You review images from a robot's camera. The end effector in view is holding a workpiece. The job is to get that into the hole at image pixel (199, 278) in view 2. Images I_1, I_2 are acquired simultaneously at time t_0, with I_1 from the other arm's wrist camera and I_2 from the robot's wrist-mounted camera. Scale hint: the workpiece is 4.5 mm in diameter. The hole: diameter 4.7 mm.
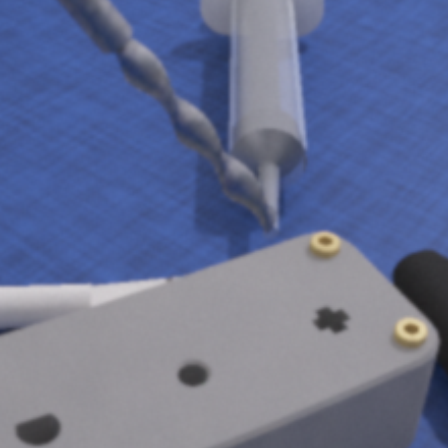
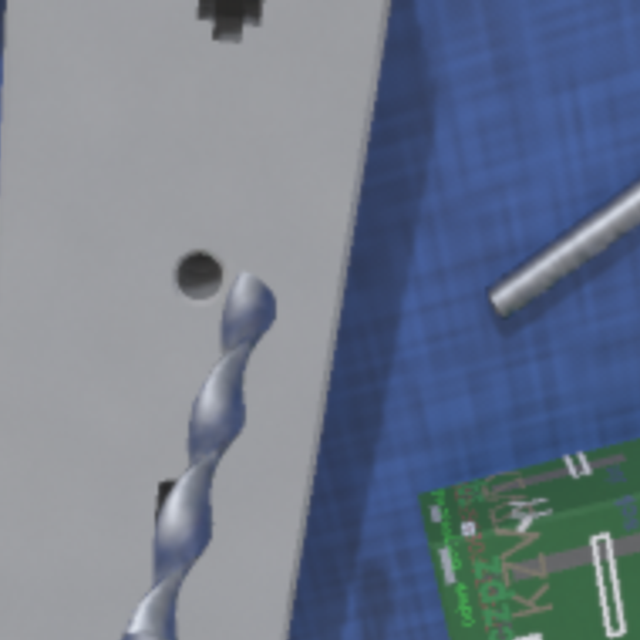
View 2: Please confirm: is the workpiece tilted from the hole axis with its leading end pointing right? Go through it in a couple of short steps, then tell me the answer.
Leading end at (256, 288)
30 mm back along its center line: (167, 587)
If it were straight, that would be at (257, 415)
The difference has a component of 86.6 px left
At about 13.78 px/mm, that's 86.6 / 13.78 = 6.3 mm
Its tail end leans asin(6.3 / 30) = 12° that way, so its leading end points right
Answer: yes
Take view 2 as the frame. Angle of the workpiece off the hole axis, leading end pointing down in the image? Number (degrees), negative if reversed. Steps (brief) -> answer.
Leading end at (256, 288)
30 mm back along its center line: (167, 587)
If it were straight, that would be at (257, 415)
The difference has a component of 202.9 px down in the image
At about 12.85 px/mm, that's 202.9 / 12.85 = 15.8 mm
Its tail end leans asin(15.8 / 30) = 32° that way, so its leading end points up in the image
Answer: -32
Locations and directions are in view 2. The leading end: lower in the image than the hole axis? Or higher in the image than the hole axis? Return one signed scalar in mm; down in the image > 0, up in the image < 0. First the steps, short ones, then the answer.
Leading end at (256, 288), hole at (199, 278)
Gap along the axis ≈ 30.2 mm
Pushed straight in, it lands at (256, 200)
Its miss has a component of 79.0 px up in the image
Scale that way ≈ 10.18 px/mm
Offset = 79.0 / 10.18 = 7.8 mm
Answer: -7.8
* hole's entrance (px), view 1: (192, 372)
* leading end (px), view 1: (269, 220)
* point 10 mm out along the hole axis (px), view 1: (194, 326)
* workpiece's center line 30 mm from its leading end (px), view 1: (143, 71)
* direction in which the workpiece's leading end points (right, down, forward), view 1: [0.55, 0.64, 0.53]
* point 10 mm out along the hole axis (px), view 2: (196, 307)
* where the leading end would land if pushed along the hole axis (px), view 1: (255, 375)
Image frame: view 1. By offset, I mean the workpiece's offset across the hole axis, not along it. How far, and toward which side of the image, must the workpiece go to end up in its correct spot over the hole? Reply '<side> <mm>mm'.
left 9.5mm
